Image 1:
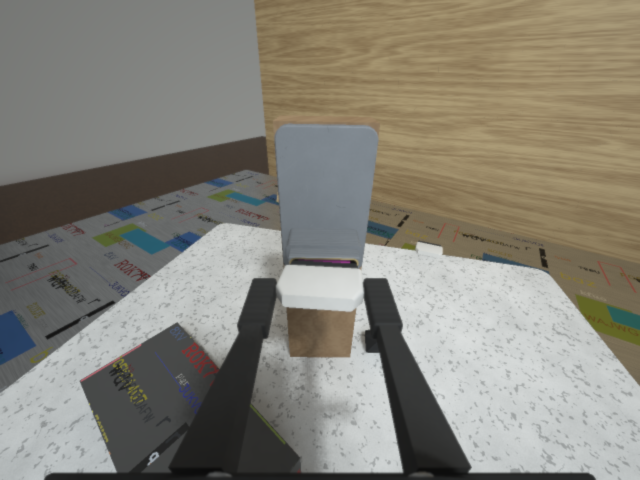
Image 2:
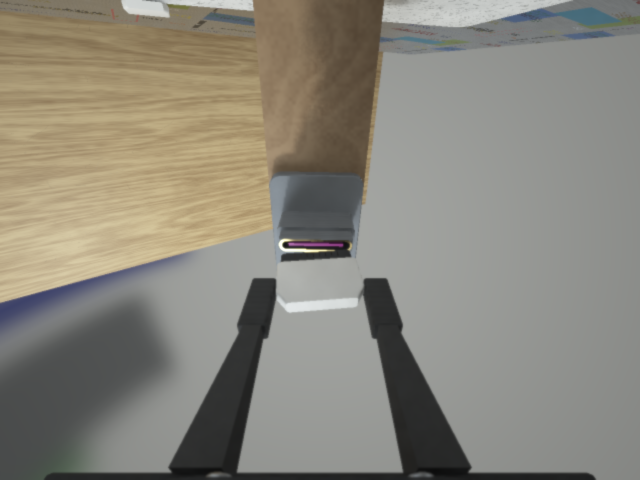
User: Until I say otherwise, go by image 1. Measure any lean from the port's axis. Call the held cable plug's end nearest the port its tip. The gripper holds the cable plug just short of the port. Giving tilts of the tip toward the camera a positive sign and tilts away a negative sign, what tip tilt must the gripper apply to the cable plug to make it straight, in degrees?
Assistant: +8°
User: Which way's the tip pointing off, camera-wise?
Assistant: Away from the camera.
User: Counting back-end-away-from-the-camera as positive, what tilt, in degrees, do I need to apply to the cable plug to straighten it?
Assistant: 8 degrees
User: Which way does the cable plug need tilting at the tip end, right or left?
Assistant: Left
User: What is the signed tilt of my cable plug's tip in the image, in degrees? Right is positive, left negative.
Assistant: 6°
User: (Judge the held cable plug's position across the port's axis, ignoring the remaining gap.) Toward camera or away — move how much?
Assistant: 2 mm away from the camera.
